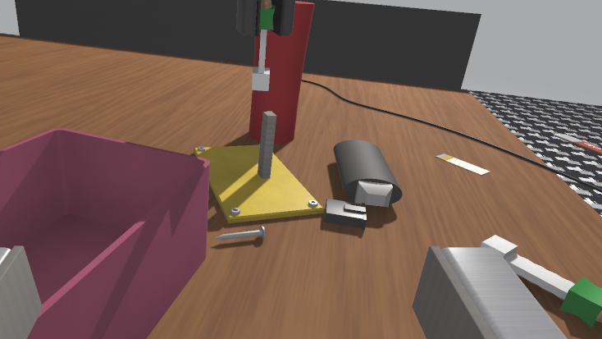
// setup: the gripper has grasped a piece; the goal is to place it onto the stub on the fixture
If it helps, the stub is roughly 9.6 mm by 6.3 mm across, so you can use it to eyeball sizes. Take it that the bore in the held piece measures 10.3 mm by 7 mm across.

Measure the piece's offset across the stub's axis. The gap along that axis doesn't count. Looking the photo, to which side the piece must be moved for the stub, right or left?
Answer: Right
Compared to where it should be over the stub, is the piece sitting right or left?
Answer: left
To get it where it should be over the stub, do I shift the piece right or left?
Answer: right
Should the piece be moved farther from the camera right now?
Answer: No
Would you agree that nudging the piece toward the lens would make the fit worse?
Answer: No
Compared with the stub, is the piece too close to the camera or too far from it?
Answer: Too far
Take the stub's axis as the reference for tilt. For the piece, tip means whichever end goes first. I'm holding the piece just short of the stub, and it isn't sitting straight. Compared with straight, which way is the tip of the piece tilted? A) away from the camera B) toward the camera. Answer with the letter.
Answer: A
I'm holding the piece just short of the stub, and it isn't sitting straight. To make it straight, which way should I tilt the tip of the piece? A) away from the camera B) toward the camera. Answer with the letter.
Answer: B
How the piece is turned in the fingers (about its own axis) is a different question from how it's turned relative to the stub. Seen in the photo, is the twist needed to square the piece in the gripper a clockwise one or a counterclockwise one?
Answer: It's a counterclockwise twist.
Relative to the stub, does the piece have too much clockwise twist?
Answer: Yes.
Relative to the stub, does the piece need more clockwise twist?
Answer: No.
